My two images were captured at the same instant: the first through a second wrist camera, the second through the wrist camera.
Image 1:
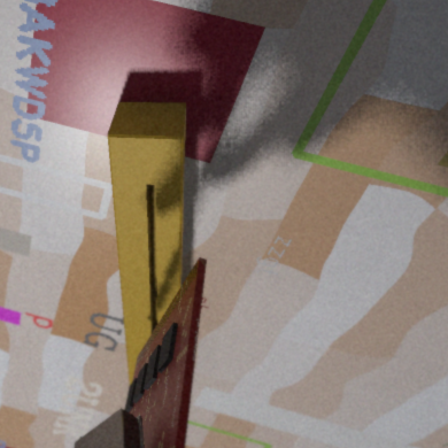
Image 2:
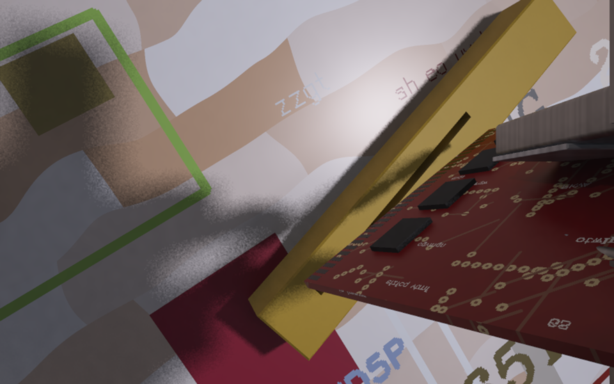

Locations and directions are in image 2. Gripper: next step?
Tilt the grasped part's tail end 5° down in the image and 12° toward the camera, pivoting on its leading end. Turn it 15° counterclockwise, as seen from its tail end. Move the grasped part 0.5 mm down in the image and 5.8 mm away from the camera. Then guide it straight in.

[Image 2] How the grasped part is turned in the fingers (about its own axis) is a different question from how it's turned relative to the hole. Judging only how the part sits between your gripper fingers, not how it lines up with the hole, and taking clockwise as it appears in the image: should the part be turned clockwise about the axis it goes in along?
Yes

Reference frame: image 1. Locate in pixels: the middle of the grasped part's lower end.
(164, 318)

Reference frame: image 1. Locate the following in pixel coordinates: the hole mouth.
(153, 273)

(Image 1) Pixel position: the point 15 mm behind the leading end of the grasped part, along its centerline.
(154, 379)

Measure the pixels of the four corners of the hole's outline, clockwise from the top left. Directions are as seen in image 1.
(146, 186), (155, 186), (158, 340), (151, 339)

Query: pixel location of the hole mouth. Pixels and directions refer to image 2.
(397, 198)

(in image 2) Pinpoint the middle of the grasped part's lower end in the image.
(411, 196)

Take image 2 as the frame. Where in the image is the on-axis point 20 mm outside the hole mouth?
(440, 199)

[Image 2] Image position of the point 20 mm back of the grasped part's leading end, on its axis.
(486, 188)

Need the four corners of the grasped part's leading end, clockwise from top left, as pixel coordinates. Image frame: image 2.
(307, 277), (485, 131), (488, 137), (311, 284)

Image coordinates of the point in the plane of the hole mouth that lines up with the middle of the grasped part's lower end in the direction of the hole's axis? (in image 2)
(378, 195)

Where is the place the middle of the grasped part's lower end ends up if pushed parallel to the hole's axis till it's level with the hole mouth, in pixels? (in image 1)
(169, 266)
